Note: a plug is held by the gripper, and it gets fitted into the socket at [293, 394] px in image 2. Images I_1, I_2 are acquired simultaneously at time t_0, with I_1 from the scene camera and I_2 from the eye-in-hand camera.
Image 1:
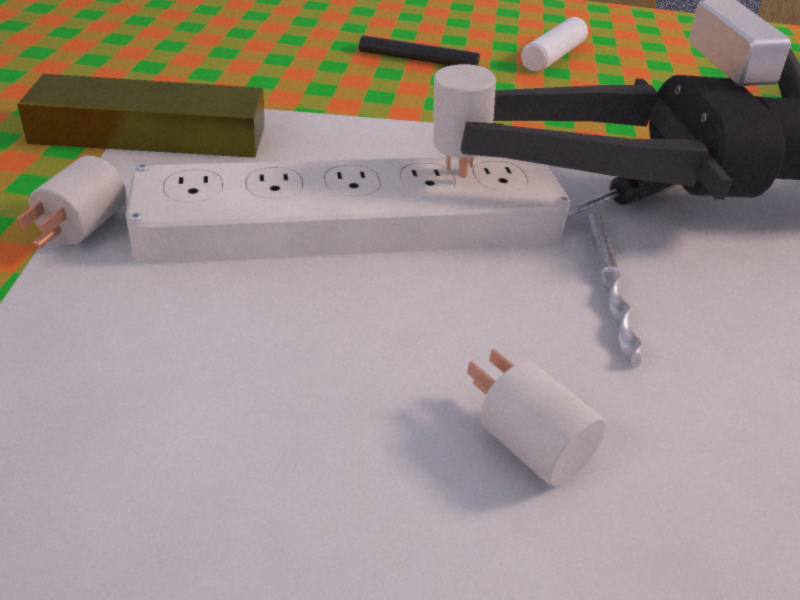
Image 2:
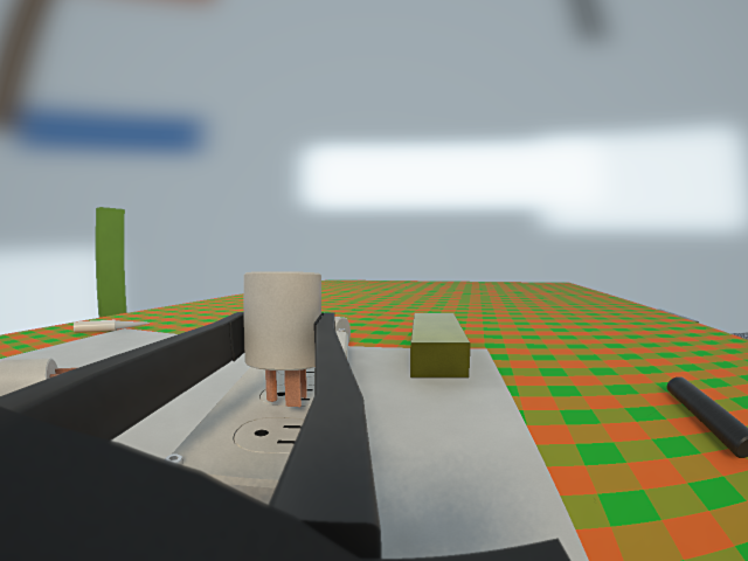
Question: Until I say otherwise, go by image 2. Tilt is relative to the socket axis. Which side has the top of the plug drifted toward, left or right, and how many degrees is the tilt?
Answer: Right, 2°
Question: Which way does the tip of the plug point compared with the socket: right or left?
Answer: Left
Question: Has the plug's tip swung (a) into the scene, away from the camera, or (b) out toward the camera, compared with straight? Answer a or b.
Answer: b
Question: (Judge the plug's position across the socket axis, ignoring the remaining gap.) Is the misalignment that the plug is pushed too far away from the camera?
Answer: No
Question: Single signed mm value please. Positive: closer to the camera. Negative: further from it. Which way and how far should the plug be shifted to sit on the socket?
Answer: -18.0
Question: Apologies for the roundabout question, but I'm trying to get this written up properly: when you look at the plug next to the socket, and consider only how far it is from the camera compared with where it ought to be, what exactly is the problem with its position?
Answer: It's too close to the camera
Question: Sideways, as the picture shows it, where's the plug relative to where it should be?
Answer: Too far left
